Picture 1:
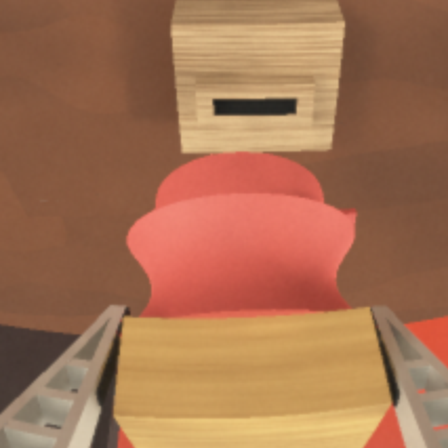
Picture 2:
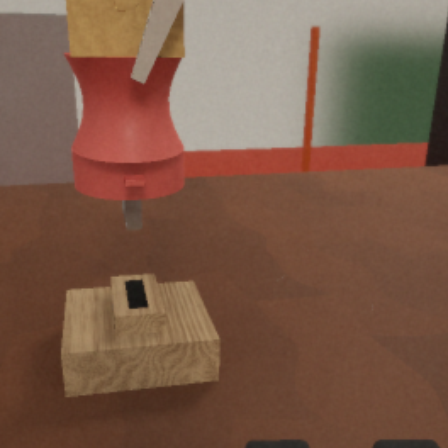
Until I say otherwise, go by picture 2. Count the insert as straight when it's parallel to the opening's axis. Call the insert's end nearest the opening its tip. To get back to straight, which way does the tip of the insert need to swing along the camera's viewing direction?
Toward the camera

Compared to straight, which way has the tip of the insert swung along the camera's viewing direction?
Away from the camera

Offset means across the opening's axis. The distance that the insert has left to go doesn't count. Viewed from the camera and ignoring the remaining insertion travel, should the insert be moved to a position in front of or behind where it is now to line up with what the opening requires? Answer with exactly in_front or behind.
in_front

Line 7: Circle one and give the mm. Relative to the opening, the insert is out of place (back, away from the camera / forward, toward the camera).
Back, away from the camera, 5.9 mm

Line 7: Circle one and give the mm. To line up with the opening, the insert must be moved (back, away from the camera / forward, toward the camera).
Forward, toward the camera, 5.9 mm
